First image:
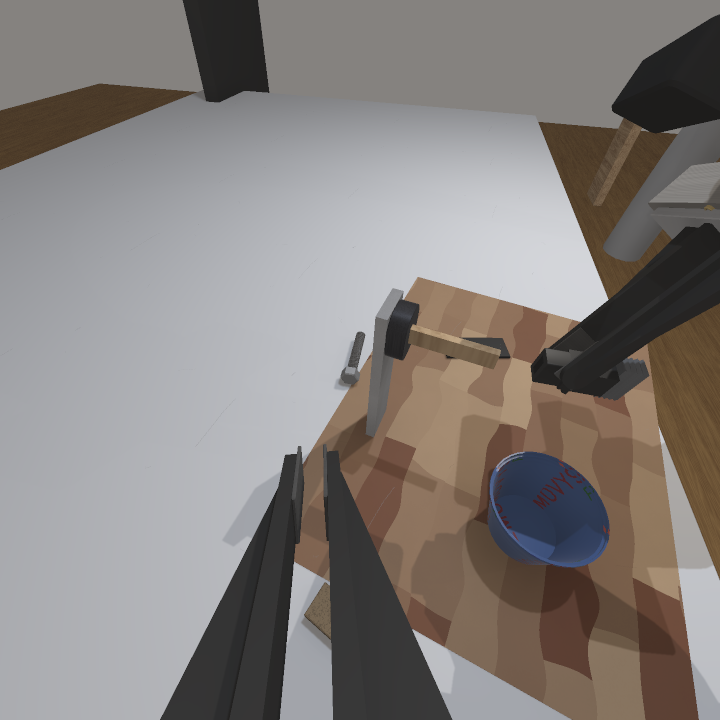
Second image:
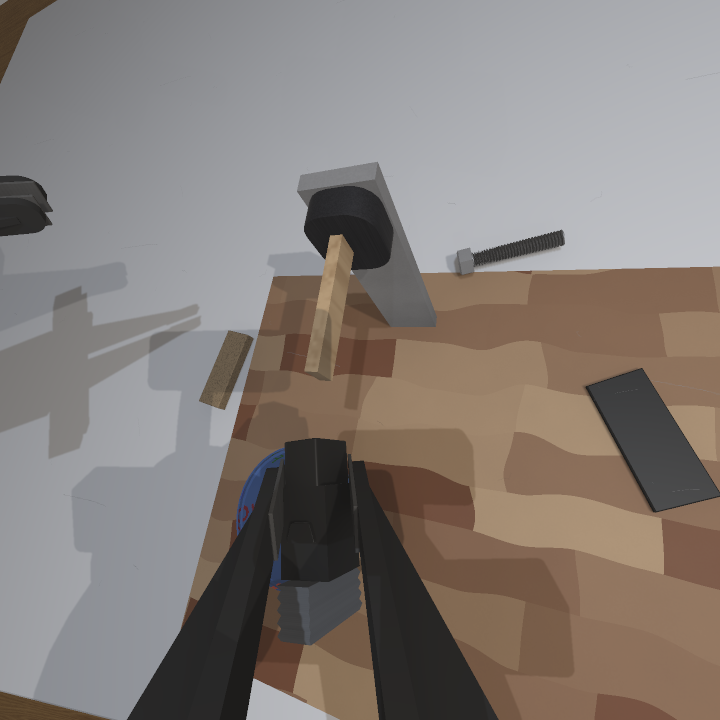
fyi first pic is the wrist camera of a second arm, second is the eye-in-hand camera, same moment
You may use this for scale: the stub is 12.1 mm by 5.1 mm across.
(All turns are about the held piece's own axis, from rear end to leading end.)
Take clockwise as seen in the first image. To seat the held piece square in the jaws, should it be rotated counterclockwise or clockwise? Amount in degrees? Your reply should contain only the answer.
30° counterclockwise
